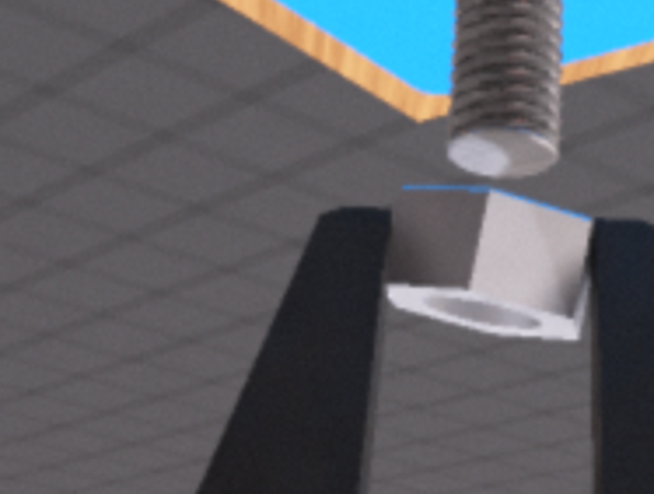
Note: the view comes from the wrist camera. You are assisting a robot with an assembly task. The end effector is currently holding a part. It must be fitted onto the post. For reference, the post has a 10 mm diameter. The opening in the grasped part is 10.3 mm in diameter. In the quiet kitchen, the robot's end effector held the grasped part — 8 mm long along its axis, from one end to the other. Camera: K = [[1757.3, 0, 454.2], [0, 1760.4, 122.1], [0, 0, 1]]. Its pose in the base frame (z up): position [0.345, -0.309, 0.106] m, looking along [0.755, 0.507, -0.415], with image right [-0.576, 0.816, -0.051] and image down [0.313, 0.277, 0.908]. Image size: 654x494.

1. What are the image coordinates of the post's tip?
(502, 156)
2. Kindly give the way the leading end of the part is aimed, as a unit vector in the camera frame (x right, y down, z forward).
[0.20, -0.94, 0.27]
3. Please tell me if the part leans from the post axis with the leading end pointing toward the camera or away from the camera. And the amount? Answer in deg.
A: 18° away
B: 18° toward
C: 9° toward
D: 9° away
C
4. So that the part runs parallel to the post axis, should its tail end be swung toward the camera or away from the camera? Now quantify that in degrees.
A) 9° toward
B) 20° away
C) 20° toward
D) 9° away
A
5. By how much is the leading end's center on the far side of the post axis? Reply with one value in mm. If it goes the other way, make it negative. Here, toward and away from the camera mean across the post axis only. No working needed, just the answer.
0
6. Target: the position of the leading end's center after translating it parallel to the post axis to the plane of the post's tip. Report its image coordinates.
(503, 156)
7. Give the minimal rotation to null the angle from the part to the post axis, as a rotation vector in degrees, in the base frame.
[-2, -12, 0]
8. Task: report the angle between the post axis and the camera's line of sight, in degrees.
66°
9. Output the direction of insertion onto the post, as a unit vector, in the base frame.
[0.00, 0.00, -1.00]
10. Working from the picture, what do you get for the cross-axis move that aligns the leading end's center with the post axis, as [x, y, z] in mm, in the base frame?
[0.0, -0.1, 0.0]
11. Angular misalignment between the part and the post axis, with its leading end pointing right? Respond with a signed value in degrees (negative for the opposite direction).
9
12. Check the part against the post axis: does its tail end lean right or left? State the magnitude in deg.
Left, 9°
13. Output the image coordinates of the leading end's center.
(500, 215)
